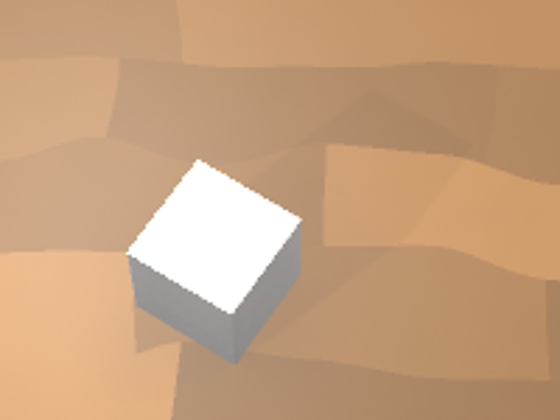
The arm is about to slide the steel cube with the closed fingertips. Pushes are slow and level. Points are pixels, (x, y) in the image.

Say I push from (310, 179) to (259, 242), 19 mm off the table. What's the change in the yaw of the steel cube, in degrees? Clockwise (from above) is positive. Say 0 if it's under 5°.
12
